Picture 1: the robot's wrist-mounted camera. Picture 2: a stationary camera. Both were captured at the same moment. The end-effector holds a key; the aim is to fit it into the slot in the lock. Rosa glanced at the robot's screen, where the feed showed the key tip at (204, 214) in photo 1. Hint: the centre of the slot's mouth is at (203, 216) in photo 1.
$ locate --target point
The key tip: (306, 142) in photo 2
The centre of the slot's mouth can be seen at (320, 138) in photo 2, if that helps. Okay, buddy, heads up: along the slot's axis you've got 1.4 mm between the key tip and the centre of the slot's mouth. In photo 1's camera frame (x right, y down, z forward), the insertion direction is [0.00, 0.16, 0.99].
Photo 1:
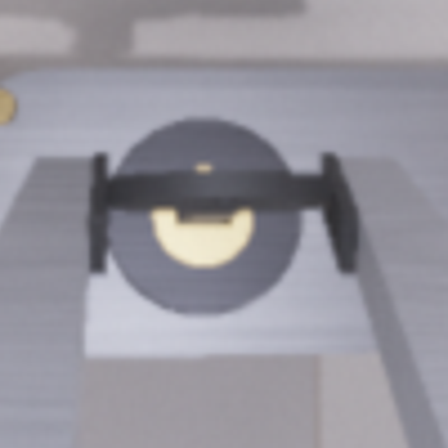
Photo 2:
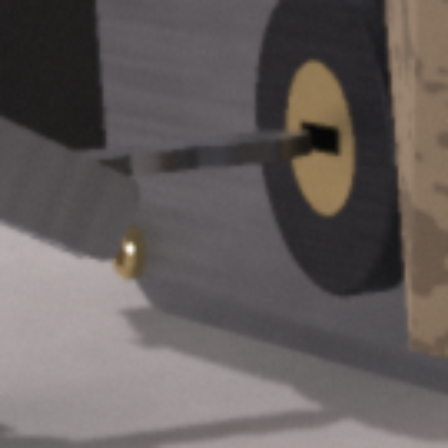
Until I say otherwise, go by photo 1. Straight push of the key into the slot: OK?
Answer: Yes. It's lined up and straight, so slide it straight in.
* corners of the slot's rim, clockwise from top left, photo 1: (174, 207), (232, 207), (232, 225), (174, 225)
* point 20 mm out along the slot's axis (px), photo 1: (211, 206)
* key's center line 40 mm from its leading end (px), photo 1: (222, 190)
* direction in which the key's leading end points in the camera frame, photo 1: [0.00, 0.16, 0.99]
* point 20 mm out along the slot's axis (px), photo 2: (109, 162)
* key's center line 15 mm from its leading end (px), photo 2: (148, 160)
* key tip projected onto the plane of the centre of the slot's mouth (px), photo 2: (320, 140)
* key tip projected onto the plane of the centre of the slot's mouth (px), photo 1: (203, 215)
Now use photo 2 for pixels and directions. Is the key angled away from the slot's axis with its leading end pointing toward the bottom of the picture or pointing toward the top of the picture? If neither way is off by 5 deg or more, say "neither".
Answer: neither
